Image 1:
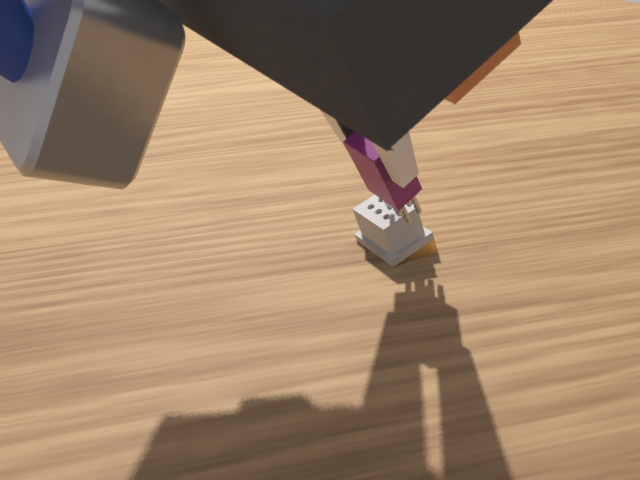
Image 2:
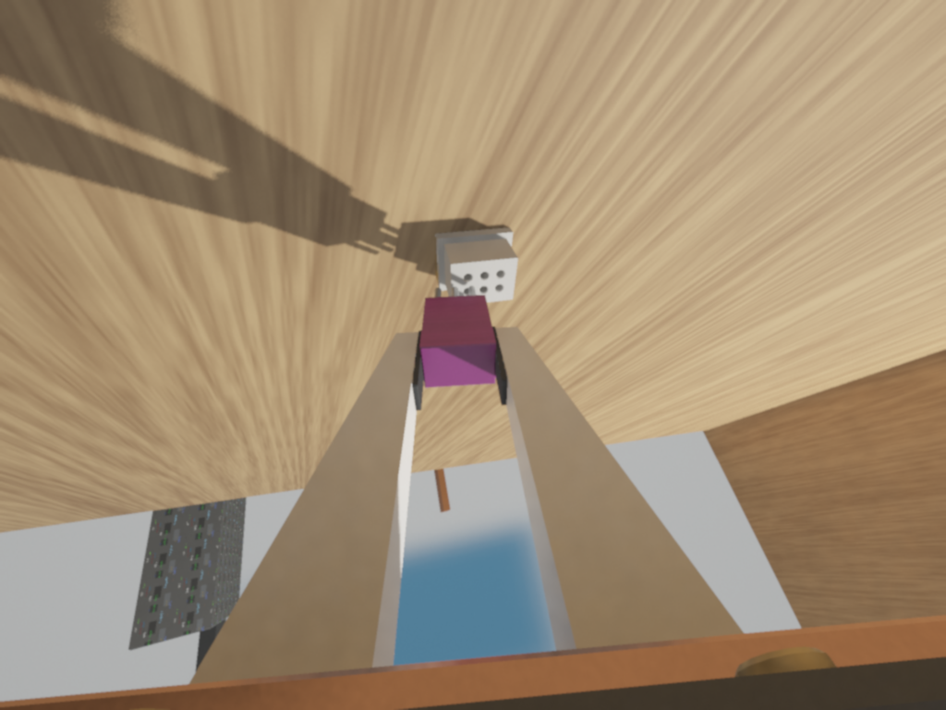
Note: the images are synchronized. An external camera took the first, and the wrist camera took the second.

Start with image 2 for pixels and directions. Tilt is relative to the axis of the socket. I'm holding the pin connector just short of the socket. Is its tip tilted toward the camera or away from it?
Away from the camera.

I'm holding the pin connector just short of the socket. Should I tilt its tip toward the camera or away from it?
Toward the camera.

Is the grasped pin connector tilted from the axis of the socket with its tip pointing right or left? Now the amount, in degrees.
Right, 5 degrees
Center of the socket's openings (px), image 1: [384, 208]
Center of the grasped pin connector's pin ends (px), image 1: [404, 209]
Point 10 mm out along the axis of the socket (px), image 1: [376, 186]
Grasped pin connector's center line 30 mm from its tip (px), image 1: [377, 153]
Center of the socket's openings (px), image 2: [483, 283]
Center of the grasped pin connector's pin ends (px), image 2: [455, 297]
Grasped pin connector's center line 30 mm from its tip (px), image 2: [458, 351]
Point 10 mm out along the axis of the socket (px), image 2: [492, 302]
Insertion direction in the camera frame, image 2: [-0.22, -0.70, 0.68]
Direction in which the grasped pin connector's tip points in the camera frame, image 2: [-0.07, -0.56, 0.83]
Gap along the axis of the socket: 1.7 mm
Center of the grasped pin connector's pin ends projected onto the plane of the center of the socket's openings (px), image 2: [454, 294]
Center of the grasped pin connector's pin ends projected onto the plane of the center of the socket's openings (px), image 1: [405, 213]

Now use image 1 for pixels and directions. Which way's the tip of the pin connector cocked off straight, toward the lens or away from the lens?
Away

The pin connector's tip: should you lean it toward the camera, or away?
toward

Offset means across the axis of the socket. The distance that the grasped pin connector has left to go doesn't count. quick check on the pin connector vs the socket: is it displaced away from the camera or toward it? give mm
toward the camera, 7.0 mm

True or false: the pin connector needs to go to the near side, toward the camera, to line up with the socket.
False

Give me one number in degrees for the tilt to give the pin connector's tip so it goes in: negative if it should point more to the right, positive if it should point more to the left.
+6°
